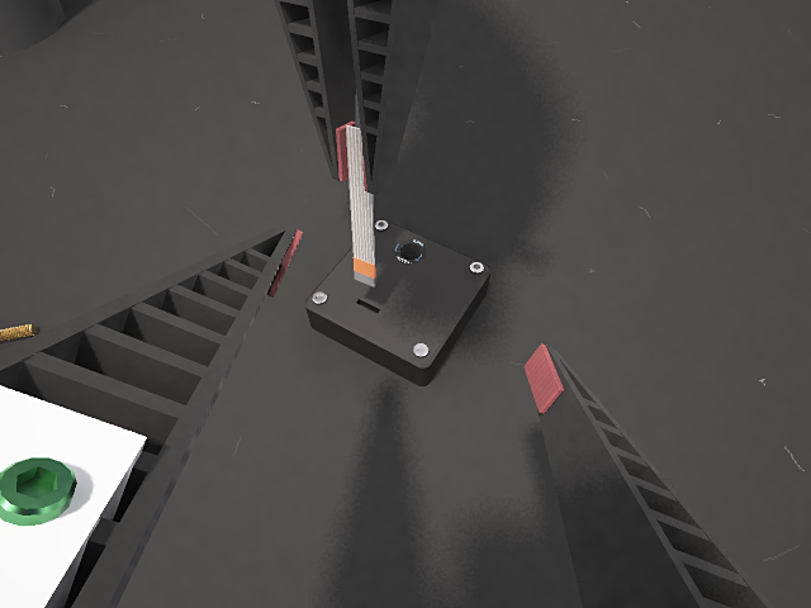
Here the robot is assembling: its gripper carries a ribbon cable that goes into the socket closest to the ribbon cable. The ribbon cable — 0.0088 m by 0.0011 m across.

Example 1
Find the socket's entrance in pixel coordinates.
[368, 305]

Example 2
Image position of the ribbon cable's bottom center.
[365, 282]

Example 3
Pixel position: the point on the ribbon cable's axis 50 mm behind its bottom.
[359, 155]

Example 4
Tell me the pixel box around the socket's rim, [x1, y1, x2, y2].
[356, 298, 380, 313]

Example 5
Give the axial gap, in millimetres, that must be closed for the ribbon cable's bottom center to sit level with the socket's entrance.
15.3 mm

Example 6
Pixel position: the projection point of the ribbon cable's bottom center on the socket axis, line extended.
[365, 282]

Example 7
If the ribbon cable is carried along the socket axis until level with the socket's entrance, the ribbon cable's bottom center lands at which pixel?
[367, 306]

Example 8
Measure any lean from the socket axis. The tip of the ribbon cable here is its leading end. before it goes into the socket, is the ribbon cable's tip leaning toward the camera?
yes

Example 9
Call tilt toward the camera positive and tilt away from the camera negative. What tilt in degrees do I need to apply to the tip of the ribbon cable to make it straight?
-14°

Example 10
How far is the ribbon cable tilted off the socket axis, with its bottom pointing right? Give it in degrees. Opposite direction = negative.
-3

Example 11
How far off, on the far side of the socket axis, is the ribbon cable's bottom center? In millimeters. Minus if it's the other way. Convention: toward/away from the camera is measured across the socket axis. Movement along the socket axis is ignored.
-0.2
